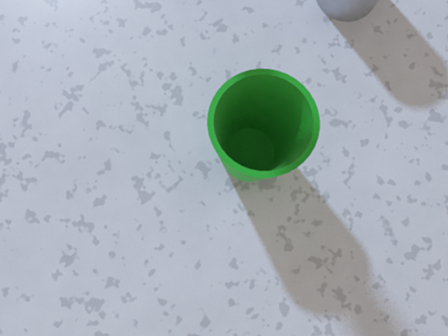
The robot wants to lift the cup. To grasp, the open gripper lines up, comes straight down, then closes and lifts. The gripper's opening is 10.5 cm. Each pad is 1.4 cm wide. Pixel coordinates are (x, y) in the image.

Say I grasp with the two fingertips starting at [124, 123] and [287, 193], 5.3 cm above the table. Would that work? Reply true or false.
false
